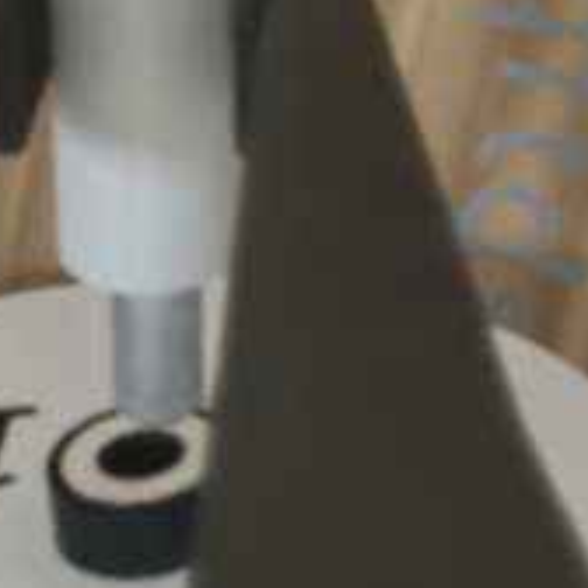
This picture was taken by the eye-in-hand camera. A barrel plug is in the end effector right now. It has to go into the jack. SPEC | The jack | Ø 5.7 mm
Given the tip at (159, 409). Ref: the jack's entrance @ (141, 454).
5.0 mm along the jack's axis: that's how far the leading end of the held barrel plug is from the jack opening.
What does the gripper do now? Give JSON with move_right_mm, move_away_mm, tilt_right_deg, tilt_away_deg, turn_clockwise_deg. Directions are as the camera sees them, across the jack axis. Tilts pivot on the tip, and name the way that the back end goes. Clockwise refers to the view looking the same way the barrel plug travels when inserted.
{"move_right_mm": -1.4, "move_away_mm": 3.3, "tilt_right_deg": -4, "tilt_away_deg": 1, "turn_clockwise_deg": 0}
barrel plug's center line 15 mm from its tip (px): (153, 184)
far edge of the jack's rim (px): (138, 429)
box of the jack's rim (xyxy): [95, 428, 187, 482]
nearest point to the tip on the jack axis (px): (132, 384)
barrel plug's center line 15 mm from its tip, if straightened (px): (134, 184)
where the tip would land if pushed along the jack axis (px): (167, 481)
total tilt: 4 degrees
